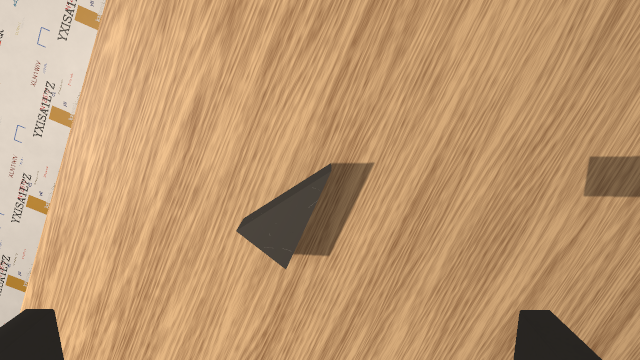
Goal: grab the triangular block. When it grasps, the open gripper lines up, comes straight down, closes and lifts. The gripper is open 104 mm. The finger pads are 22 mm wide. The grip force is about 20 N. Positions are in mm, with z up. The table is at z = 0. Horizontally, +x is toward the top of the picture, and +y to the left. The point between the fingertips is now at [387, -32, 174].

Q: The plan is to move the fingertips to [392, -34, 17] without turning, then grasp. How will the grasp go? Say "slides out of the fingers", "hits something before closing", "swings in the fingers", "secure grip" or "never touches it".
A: secure grip
